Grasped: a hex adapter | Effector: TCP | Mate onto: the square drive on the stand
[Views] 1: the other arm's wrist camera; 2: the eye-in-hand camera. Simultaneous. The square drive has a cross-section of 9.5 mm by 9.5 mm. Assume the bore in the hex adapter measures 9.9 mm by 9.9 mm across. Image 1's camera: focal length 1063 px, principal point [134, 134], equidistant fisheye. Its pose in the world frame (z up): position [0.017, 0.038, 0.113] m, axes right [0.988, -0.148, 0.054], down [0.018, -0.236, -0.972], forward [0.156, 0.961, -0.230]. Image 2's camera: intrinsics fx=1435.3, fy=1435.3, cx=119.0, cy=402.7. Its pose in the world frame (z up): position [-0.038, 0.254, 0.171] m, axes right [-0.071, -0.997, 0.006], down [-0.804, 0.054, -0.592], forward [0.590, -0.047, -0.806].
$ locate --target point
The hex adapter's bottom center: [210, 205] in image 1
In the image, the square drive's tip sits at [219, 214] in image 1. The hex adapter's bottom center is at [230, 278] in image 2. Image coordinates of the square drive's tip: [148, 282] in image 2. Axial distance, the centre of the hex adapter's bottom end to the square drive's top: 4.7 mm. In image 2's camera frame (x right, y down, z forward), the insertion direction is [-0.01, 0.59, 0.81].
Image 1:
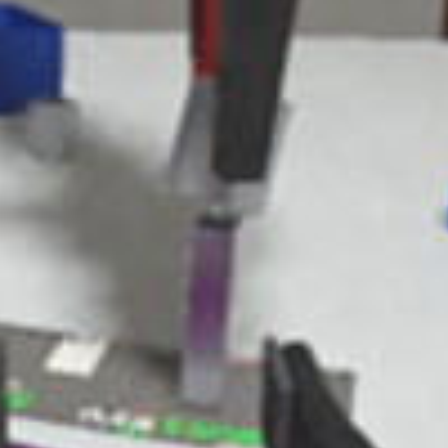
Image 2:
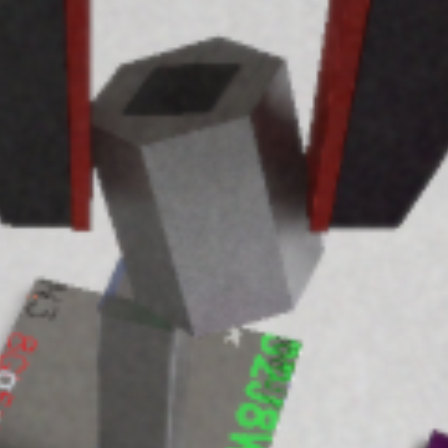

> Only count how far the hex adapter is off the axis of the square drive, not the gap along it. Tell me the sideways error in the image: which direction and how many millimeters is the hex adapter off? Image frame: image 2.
Right, 9 mm
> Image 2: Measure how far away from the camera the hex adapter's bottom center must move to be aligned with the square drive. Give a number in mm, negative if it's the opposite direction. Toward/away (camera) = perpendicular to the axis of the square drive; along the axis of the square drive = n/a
3
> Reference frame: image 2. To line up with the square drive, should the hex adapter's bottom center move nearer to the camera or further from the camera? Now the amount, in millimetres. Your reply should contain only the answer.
Further, 3 mm
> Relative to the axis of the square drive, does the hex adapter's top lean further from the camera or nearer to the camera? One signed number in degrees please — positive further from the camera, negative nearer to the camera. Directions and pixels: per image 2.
13.3
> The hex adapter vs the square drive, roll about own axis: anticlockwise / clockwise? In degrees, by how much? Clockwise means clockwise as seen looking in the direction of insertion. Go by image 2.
Clockwise, 4.7°
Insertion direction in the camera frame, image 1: [-0.05, 0.97, 0.23]
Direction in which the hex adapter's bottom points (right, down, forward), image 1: [-0.27, 0.96, -0.06]
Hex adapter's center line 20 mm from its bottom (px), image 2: [189, 120]
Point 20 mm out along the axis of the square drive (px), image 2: [152, 154]
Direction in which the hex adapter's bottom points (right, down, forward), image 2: [0.25, 0.75, 0.61]
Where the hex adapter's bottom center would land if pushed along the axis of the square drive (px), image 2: [227, 306]
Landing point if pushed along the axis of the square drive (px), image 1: [208, 227]
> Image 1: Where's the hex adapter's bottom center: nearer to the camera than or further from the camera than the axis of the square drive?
Nearer
